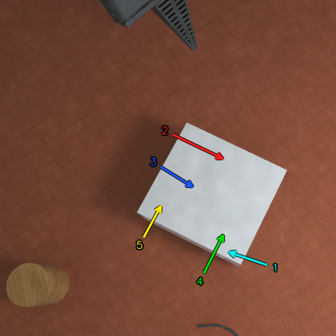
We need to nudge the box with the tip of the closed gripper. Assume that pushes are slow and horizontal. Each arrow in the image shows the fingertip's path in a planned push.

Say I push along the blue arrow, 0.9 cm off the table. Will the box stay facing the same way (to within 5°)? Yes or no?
Yes
